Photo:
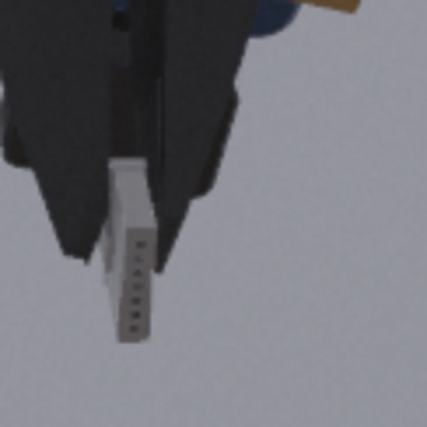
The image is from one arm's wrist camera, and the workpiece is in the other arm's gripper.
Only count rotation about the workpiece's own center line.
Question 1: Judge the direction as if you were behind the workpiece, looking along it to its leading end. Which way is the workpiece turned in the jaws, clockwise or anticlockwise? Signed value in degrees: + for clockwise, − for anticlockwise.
+11.7
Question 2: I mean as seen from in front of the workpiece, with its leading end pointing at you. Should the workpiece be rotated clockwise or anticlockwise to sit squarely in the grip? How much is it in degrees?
Clockwise, 11.7°
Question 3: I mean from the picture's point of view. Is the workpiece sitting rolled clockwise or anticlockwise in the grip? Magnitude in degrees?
Anticlockwise, 11.7°
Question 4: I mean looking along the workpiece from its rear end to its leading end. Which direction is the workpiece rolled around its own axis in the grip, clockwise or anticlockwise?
Clockwise
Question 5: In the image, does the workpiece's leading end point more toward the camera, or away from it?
Toward
